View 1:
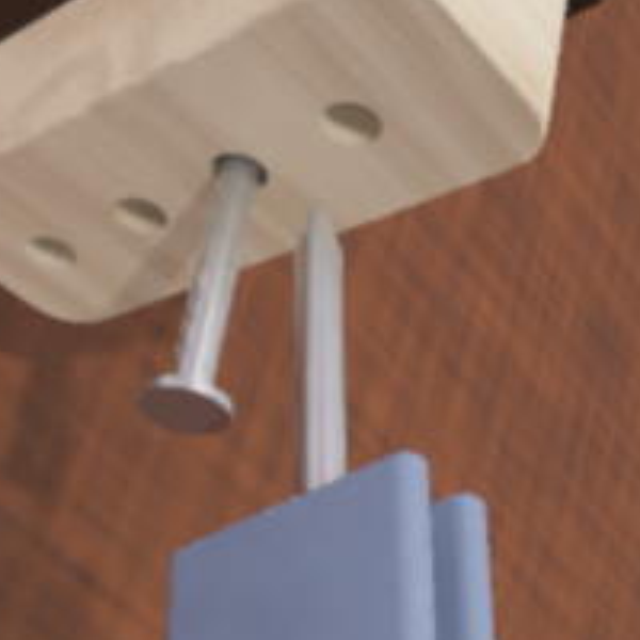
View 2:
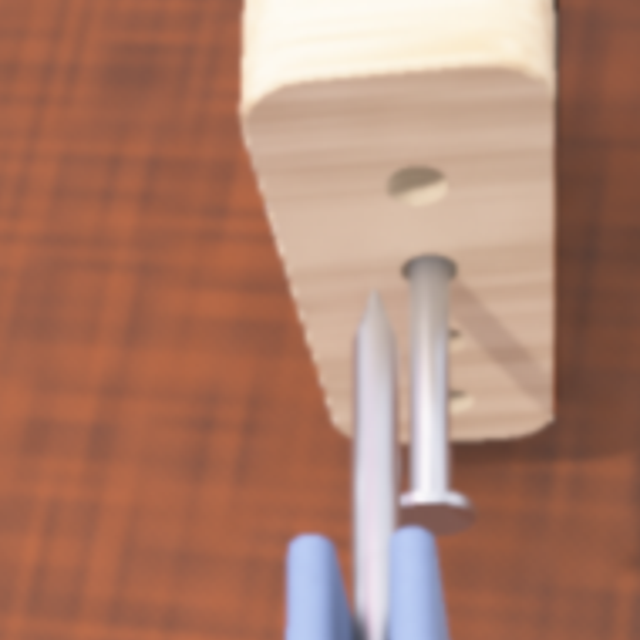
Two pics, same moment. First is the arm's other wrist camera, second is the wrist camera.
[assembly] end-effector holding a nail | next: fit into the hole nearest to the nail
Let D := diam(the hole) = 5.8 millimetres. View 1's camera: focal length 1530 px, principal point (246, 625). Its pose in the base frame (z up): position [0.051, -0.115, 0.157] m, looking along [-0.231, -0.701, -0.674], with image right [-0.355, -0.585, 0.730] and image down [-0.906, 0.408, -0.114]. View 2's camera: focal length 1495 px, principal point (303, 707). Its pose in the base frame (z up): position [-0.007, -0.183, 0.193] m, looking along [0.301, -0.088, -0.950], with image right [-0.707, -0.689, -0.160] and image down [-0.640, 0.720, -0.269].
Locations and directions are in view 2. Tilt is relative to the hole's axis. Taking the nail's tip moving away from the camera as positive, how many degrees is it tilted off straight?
11°
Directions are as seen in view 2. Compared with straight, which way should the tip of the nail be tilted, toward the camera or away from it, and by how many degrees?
Toward the camera, 11°
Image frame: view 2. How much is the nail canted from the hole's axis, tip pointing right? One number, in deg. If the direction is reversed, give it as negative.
-1
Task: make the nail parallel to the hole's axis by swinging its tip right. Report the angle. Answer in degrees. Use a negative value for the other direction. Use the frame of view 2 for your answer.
1
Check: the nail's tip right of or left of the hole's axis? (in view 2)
Left
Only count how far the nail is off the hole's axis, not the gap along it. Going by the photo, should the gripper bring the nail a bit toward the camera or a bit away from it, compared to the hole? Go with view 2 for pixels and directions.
A bit away from the camera, 1.1 mm.
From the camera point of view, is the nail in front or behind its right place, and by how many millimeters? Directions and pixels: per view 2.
In front, 1.1 mm
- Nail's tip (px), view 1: (317, 199)
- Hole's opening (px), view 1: (351, 124)
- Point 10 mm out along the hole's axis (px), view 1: (332, 215)
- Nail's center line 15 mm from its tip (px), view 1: (318, 340)
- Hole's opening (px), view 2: (417, 185)
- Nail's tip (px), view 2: (374, 291)
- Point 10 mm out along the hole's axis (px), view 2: (417, 284)
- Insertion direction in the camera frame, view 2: [0.02, -0.96, 0.27]
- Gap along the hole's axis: 11.3 mm
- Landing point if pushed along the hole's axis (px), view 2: (375, 179)
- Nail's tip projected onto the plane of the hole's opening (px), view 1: (339, 94)
